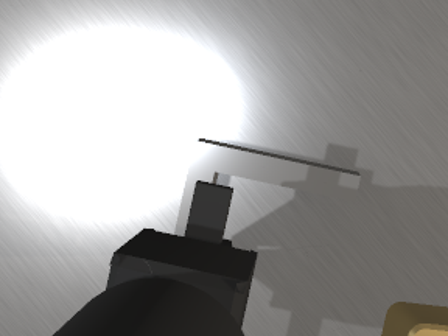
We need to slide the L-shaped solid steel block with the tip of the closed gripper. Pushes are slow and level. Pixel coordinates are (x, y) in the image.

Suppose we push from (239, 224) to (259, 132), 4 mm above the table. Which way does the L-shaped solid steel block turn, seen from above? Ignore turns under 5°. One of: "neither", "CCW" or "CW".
neither
